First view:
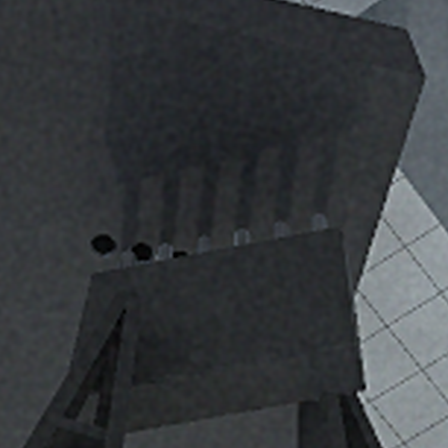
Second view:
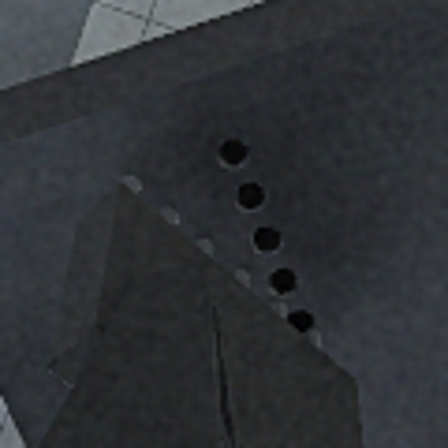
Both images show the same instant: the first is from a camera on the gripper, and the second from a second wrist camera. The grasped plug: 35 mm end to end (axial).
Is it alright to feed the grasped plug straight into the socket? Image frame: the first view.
No. Roll the grasped plug 27 deg clockwise, as seen from its rear end. Shift the grasped plug 3 mm to the left and 4 mm away from the viewer. Then guide it straight in.
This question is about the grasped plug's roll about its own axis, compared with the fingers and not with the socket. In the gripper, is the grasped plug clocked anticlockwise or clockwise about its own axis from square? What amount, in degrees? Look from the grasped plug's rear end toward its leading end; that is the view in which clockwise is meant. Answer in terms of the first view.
Anticlockwise, 31 deg
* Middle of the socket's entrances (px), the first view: (198, 265)
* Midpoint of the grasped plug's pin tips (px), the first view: (222, 239)
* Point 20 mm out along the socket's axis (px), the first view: (195, 348)
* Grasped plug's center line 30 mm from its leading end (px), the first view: (215, 367)
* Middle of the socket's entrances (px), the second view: (275, 262)
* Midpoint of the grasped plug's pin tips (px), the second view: (222, 262)
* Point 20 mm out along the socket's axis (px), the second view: (275, 358)
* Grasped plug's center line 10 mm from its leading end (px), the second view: (220, 310)
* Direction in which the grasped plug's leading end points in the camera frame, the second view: [0.00, -0.38, 0.92]
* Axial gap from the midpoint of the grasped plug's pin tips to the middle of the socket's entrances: 1 mm
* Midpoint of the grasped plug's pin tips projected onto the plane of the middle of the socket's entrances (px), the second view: (222, 259)
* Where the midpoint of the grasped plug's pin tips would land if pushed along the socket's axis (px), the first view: (222, 236)
